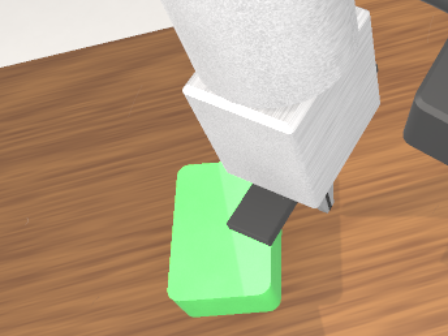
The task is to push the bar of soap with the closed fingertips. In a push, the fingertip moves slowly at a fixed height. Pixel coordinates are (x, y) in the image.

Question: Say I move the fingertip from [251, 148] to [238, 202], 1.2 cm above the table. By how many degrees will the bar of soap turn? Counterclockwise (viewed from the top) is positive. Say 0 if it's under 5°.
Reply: 0
